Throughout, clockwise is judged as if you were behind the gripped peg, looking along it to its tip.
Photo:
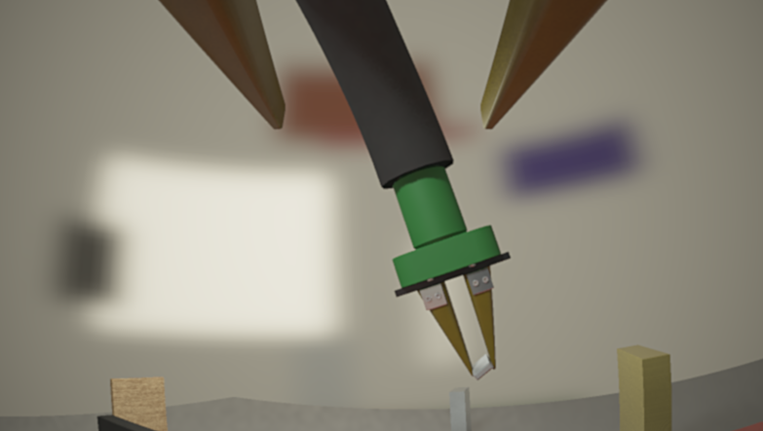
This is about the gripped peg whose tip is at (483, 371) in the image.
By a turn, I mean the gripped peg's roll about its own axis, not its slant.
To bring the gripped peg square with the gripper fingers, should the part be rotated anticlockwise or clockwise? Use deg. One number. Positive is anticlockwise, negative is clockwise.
23
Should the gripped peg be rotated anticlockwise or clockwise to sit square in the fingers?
anticlockwise
